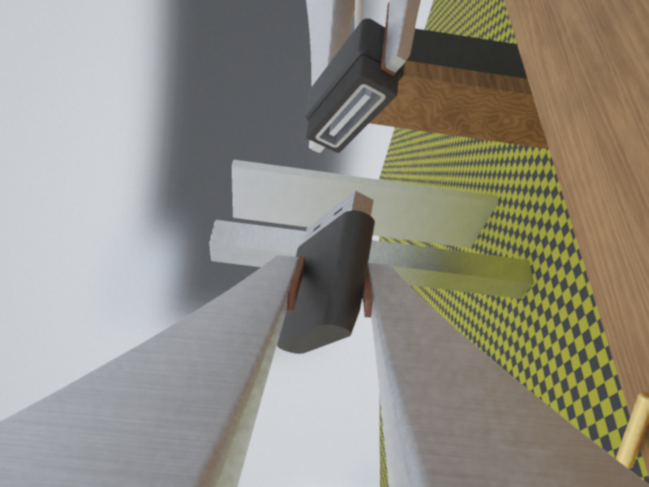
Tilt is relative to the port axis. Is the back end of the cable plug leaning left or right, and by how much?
Left, 3.8°

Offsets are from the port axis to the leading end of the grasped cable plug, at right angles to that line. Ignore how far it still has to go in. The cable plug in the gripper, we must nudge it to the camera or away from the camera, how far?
To the camera, 2.1 mm.

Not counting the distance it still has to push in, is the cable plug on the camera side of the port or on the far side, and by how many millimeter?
On the far side, 2.1 mm.

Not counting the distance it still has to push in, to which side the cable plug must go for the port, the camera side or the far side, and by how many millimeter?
To the camera side, 2.1 mm.

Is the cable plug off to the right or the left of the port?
It's off to the right.

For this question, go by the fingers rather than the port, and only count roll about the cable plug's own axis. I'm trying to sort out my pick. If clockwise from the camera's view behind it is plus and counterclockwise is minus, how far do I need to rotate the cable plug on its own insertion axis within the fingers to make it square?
-29.2°
